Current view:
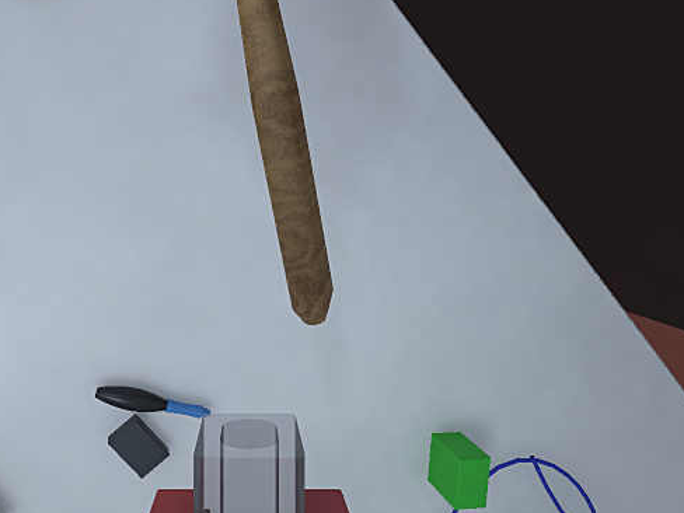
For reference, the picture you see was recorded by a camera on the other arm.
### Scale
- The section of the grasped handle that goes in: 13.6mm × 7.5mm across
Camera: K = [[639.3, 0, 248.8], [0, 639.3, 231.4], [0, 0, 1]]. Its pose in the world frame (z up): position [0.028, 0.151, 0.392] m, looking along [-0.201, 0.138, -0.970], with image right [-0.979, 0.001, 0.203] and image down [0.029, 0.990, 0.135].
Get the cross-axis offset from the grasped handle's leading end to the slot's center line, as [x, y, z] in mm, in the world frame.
[19.5, -4.1, 25.7]
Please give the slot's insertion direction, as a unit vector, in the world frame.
[0.03, 0.99, 0.13]
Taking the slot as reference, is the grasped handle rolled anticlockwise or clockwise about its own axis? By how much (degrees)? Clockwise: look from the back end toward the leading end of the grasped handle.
clockwise, 18°
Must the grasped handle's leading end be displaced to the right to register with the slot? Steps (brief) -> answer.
Leading end at (316,315), slot at (249,432)
Gap along the axis ≈ 15.0 mm
Pushed straight in, it lands at (316,388)
Its miss has a component of 66.0 px to the right
Scale that way ≈ 5.45 px/mm
Offset = 66.0 / 5.45 = 12.1 mm
Answer: no
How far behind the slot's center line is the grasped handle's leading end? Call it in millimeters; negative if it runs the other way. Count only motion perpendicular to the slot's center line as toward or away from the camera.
30.2
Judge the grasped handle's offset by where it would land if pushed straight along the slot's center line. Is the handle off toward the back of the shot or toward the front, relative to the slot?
Toward the back
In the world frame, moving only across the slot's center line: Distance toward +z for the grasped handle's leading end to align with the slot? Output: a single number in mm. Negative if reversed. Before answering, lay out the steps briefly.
Move to the right ≈ -12.1 mm, along [-0.97, -0.01, 0.26]
Move away from the viewer ≈ -30.2 mm, along [-0.26, 0.14, -0.96]
z: -12.1 × 0.26 + -30.2 × -0.96 = 25.8 mm
Answer: 25.8
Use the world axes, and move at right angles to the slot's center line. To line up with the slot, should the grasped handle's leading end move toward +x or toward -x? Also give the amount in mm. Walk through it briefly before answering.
Move to the right ≈ -12.1 mm, along [-0.97, -0.01, 0.26]
Move away from the viewer ≈ -30.2 mm, along [-0.26, 0.14, -0.96]
x: -12.1 × -0.97 + -30.2 × -0.26 = 19.6 mm
Answer: +x, 19.6 mm
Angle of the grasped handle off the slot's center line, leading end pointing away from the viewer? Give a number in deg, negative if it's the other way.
20
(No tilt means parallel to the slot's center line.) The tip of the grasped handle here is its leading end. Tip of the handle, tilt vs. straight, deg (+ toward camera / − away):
-20°
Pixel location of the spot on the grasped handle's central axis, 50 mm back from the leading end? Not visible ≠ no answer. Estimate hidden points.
(270,72)
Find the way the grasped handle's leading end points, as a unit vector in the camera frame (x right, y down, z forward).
[0.20, 0.93, 0.32]
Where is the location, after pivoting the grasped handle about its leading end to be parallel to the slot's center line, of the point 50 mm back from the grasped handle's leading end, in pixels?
(316,73)
